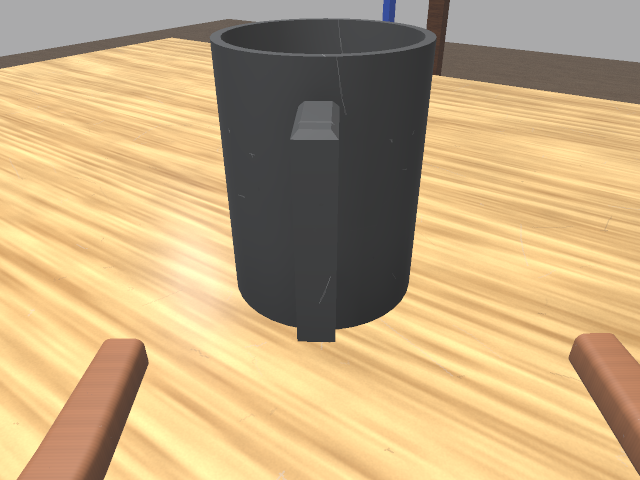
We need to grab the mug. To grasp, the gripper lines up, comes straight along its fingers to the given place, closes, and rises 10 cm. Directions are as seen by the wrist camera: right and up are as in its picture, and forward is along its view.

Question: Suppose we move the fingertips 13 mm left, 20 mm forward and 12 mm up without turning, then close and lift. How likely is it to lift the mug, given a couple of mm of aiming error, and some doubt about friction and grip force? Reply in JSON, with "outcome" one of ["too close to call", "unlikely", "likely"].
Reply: {"outcome": "unlikely"}

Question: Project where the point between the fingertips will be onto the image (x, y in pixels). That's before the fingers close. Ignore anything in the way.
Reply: (304, 290)

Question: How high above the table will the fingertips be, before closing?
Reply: 47 mm
